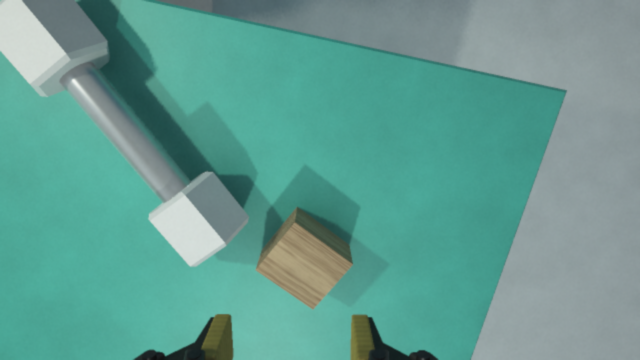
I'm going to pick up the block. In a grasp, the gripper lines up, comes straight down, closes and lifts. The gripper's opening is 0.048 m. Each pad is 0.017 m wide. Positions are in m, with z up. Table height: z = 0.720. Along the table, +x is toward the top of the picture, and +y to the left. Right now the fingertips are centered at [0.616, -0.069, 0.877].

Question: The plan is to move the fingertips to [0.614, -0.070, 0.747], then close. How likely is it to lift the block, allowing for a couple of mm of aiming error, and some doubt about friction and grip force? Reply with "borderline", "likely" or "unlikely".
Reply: unlikely

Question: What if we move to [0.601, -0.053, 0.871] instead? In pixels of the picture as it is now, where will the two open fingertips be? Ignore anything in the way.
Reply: [202, 354] and [313, 355]

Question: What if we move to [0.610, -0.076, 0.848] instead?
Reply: [261, 308] and [361, 308]

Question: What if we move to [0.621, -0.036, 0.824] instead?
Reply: [189, 262] and [280, 262]

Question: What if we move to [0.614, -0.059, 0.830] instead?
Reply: [232, 280] and [324, 280]

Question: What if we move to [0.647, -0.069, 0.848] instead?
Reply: [241, 236] and [347, 237]

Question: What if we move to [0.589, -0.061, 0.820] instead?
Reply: [241, 312] and [327, 312]
